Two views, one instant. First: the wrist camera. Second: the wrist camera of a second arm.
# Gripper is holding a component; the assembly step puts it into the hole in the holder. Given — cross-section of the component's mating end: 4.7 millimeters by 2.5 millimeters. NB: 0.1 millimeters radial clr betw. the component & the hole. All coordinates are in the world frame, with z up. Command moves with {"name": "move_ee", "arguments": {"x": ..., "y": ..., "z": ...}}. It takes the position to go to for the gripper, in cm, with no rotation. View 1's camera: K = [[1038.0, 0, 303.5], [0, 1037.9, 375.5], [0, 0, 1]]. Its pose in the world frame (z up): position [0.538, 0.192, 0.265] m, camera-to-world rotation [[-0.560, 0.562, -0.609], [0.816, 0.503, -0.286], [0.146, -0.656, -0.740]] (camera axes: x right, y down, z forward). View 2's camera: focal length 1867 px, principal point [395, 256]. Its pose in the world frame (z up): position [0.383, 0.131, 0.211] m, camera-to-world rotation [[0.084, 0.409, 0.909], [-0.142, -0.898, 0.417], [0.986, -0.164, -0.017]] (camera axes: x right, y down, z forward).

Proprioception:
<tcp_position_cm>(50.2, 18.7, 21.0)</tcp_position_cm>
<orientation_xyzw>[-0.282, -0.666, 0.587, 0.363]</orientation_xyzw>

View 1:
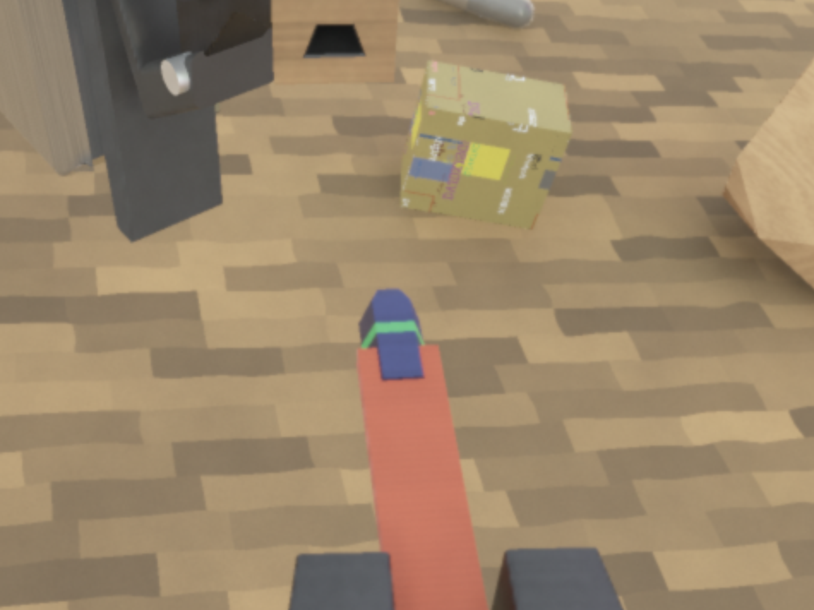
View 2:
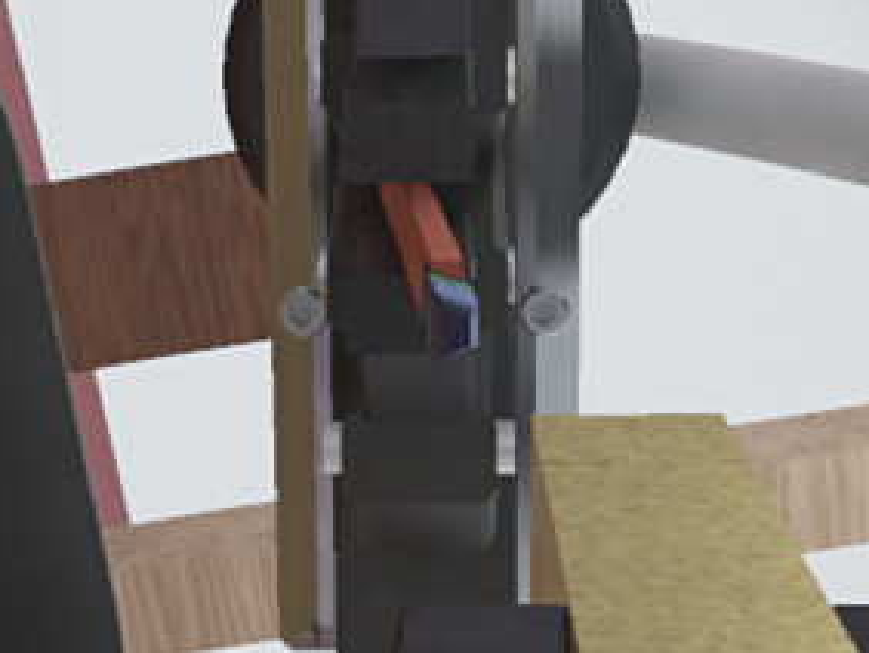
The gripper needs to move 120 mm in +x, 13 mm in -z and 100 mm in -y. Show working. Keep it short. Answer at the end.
Now at (50.2, 18.7, 21.0)
Move by (12.0, -10.0, -1.3)
x: 50.2 + 12.0 = 62.2
y: 18.7 - 10.0 = 8.7
z: 21.0 - 1.3 = 19.7
=> {"name": "move_ee", "arguments": {"x": 62.2, "y": 8.7, "z": 19.7}}
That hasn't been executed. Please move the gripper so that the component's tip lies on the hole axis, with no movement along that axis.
{"name": "move_ee", "arguments": {"x": 50.4, "y": 18.4, "z": 21.6}}
